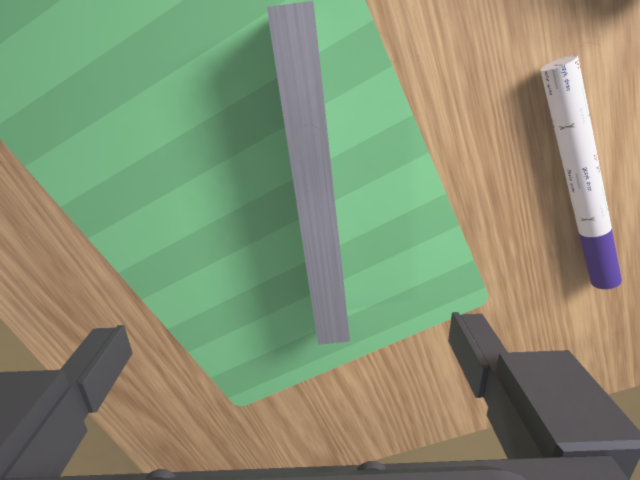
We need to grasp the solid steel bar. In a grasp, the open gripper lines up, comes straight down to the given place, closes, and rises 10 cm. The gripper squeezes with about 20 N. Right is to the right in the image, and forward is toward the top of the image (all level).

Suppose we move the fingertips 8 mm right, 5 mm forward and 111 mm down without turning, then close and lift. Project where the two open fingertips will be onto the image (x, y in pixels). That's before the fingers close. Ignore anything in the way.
[227, 201] and [400, 194]

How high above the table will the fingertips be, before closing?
11 mm

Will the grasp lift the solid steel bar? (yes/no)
yes
